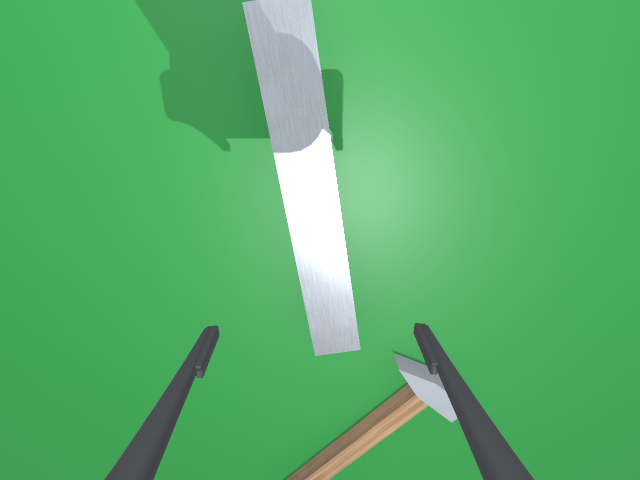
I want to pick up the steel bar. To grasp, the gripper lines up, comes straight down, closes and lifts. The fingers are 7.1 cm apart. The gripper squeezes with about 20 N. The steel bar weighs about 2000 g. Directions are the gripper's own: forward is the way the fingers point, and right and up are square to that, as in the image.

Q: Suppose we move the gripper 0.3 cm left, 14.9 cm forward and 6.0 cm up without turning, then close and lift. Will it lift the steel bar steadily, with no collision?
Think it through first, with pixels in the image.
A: Open fingertips: [259, 124] and [362, 123]
Their height above the table: 1.0 cm
Way in: clear.
The fingers overlap it by 1.5 cm from their tips.
Width at the pads: 3.9 cm
Once gripped, the pads press on it about 5° from head-on.
Weight: about 2000 g
Center of mass: [313, 204], 5.8 cm horizontally from the middle of where it's gripped
That's more twist than the pads can resist.
Answer: No
